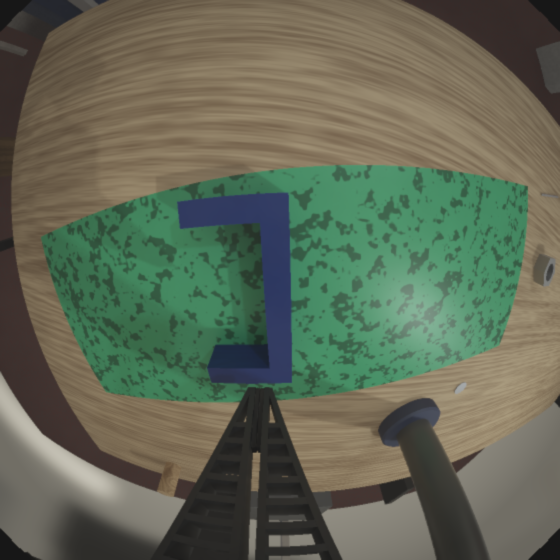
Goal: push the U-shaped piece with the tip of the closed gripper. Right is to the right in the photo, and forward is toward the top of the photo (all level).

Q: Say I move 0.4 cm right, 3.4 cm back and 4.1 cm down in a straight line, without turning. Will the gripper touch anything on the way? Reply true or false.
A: false
